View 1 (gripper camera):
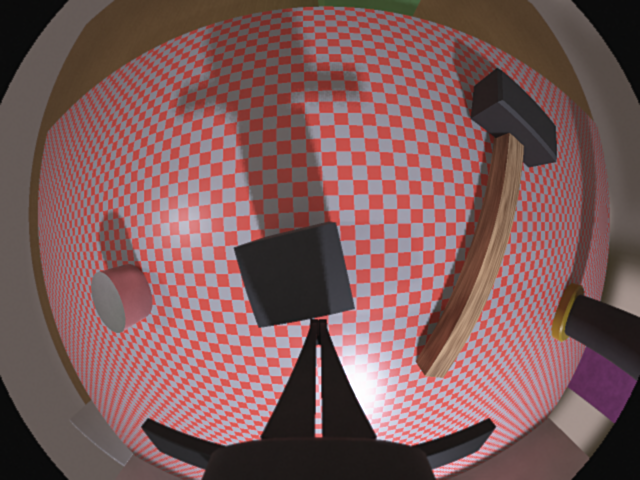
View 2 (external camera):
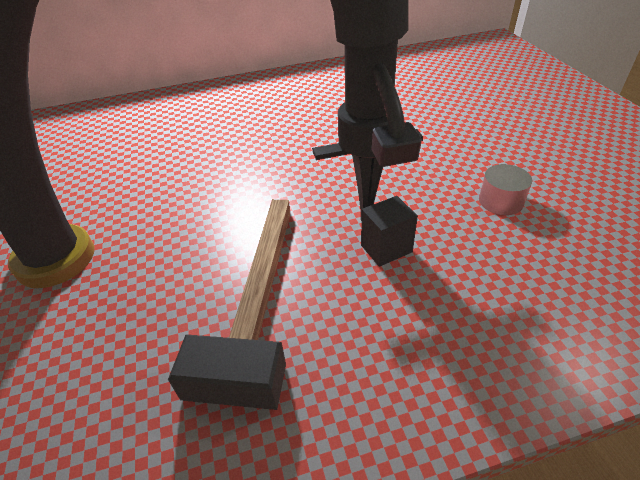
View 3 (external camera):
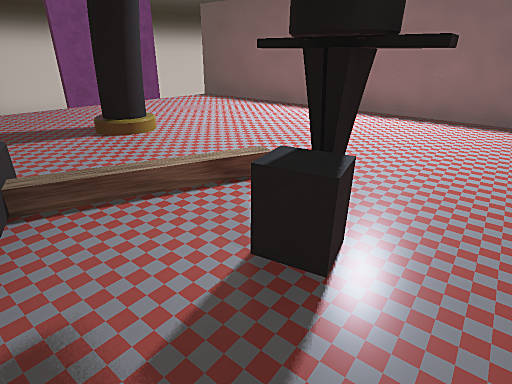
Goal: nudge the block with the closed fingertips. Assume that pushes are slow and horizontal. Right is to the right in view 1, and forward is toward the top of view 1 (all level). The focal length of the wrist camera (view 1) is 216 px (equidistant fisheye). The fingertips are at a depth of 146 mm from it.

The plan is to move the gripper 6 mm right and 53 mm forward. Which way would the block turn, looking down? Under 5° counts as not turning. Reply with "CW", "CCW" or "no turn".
CCW

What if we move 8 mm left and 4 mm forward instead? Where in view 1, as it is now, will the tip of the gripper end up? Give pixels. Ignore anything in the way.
(307, 318)

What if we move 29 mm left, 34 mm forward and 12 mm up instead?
(271, 283)

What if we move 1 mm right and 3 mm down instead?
(320, 321)

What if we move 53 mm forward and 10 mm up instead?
(318, 252)

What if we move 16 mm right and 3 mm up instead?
(341, 325)

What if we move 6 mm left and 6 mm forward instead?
(310, 316)
